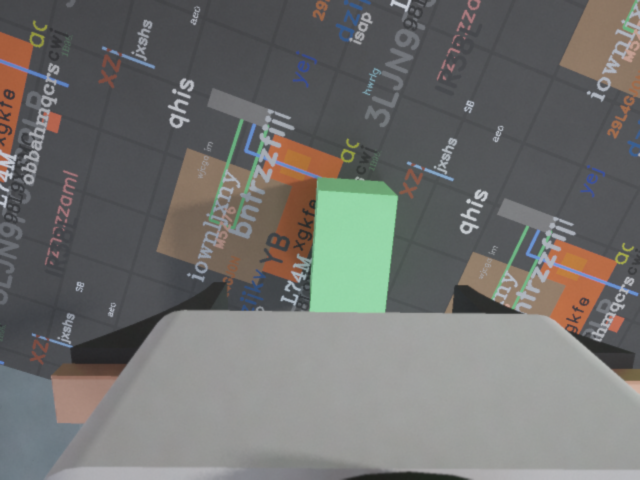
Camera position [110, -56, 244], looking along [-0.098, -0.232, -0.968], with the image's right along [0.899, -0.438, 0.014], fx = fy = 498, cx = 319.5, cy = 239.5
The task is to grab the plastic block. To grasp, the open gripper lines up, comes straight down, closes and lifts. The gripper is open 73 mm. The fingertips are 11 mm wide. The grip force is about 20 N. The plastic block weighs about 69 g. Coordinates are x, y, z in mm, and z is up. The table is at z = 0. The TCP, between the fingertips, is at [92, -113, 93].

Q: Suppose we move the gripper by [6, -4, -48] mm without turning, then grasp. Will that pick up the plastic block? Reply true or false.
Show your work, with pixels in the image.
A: Open fingertips: [262, 257] and [437, 259]
Their height above the table: 45 mm
Way in: clear.
Between the pads: nothing. They close 3 mm short of it.
Answer: false
